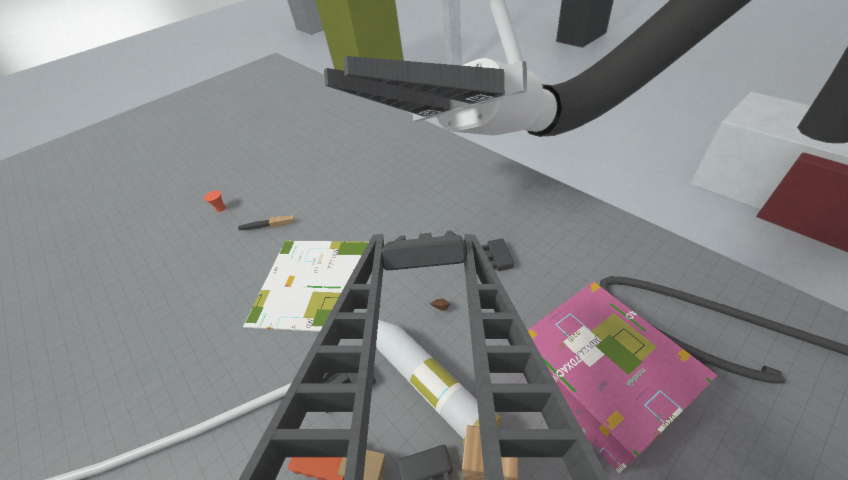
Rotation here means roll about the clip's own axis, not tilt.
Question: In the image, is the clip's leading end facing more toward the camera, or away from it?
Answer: away

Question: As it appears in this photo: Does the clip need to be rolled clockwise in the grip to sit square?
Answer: yes

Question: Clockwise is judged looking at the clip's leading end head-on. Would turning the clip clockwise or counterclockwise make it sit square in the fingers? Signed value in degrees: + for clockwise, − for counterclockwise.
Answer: -6
